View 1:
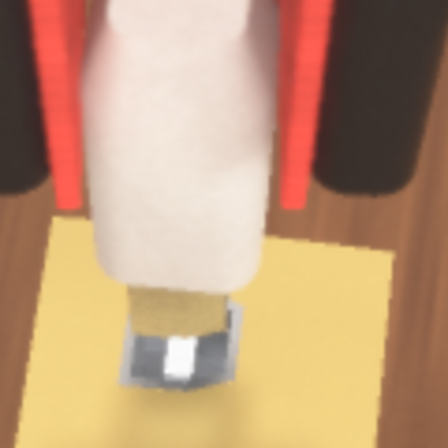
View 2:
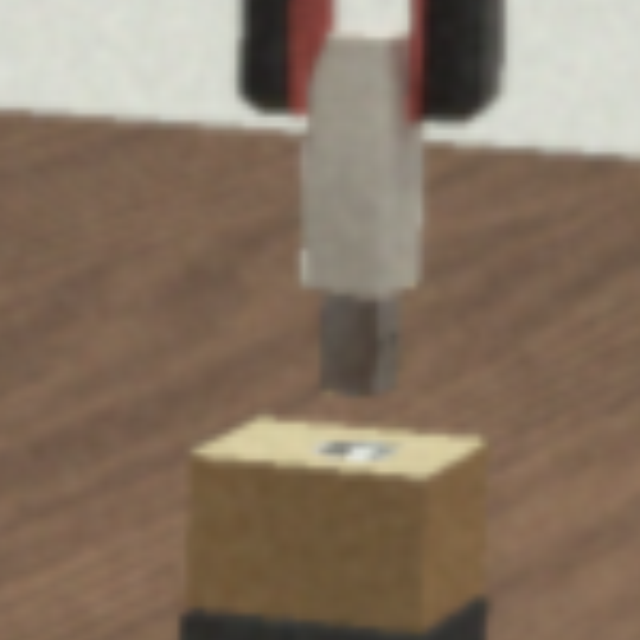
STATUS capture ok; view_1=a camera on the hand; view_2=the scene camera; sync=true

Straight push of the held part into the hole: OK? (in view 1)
Yes. It's lined up and straight, so push it straight in.

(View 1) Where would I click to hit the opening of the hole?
(182, 337)

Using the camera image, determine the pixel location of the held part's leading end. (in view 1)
(182, 296)

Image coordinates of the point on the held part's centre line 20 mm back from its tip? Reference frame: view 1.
(181, 169)

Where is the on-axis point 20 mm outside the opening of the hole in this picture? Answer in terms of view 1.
(182, 219)

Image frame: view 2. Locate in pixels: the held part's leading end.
(356, 390)

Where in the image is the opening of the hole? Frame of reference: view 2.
(355, 450)

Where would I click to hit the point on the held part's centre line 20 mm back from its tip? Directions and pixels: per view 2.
(362, 219)

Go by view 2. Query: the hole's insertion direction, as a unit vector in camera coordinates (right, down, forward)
[-0.01, 0.96, 0.26]

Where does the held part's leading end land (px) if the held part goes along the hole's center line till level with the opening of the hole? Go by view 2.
(355, 450)

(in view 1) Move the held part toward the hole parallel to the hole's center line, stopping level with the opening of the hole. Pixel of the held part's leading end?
(182, 335)

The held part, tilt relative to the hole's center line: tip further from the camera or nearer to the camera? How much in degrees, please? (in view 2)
0°
